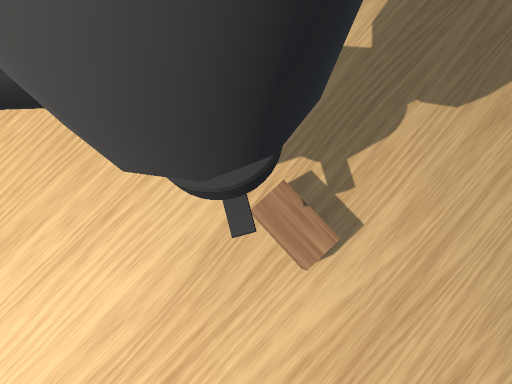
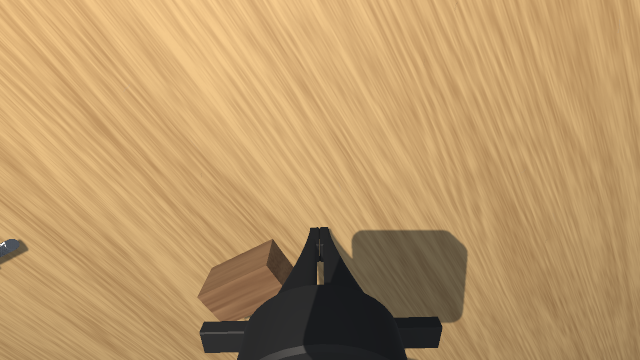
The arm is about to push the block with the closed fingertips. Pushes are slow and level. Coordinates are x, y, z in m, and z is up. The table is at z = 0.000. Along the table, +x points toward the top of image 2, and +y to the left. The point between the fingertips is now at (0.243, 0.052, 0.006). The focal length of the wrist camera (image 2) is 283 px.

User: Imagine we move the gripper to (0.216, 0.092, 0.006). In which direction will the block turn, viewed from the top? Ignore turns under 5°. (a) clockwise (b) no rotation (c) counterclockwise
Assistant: b

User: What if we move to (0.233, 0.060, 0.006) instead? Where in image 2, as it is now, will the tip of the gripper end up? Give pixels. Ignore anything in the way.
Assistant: (307, 247)

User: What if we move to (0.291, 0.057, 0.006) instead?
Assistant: (309, 166)
